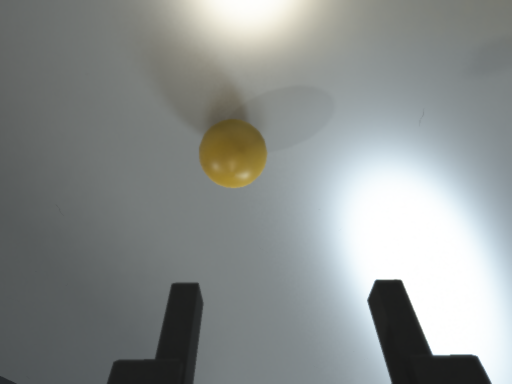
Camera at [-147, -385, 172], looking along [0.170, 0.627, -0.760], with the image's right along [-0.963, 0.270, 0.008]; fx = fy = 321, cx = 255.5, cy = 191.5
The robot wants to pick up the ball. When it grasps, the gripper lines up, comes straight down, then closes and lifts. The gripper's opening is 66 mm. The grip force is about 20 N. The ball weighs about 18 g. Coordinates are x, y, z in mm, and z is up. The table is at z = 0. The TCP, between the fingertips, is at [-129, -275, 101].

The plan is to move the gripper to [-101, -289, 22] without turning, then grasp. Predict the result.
It's held firmly, and lifts cleanly.
